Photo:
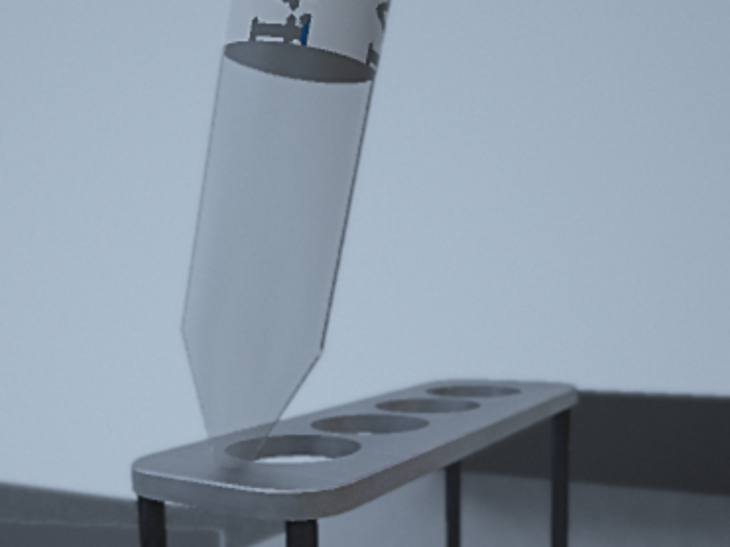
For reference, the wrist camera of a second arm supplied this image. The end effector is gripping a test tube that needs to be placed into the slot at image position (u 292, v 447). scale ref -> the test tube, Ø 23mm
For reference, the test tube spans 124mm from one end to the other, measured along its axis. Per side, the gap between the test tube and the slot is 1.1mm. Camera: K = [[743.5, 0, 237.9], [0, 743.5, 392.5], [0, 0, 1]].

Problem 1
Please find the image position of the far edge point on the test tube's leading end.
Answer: [231, 457]

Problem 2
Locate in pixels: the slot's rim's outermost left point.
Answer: [224, 449]

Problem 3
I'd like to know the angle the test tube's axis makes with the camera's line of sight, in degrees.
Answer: 72°

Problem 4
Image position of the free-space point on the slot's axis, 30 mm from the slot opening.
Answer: [286, 282]

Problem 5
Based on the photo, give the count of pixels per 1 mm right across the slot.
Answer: 5.4

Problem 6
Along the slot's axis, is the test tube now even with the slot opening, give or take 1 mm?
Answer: Yes

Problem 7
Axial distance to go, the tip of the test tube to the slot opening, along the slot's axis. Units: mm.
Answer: 0.8 mm

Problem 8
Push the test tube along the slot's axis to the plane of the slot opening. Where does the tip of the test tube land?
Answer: [231, 467]

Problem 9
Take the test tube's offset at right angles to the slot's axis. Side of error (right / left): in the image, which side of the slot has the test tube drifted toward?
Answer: Left

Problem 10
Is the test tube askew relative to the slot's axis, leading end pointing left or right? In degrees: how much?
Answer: Left, 12°

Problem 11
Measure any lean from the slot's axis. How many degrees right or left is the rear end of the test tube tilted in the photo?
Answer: 12° right.

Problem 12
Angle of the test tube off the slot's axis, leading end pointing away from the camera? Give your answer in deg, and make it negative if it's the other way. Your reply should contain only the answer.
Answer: +5

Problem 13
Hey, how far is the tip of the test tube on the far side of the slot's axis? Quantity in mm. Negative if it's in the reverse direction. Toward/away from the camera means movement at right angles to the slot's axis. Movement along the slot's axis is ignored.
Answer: -14.6
